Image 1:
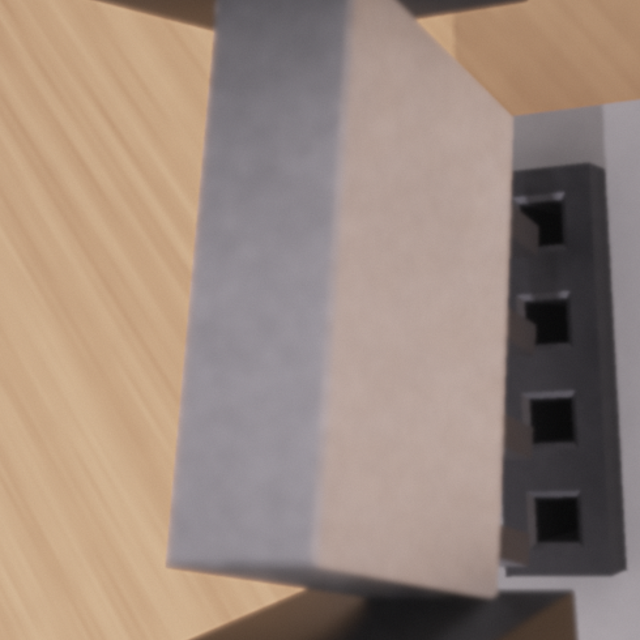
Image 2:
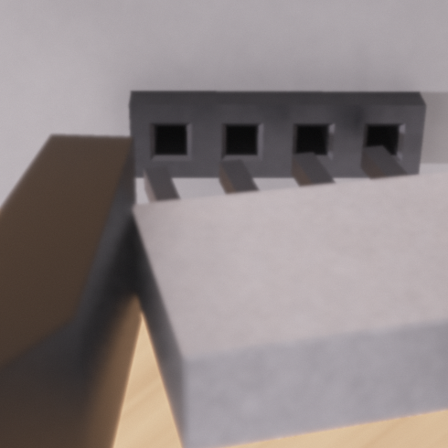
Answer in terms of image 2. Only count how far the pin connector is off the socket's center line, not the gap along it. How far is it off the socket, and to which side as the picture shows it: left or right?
2 mm to the left
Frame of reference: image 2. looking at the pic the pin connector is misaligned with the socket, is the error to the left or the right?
to the left
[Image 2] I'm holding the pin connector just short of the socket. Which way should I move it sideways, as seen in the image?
Right.
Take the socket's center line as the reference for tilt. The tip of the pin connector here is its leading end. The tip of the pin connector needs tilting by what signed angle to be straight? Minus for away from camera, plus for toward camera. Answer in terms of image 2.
-2°
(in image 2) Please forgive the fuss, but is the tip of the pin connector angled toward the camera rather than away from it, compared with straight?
Yes
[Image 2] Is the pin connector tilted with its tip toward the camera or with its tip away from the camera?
It's tilted 2° with its tip toward the camera.
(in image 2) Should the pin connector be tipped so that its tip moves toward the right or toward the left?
Its tip should move toward the right.
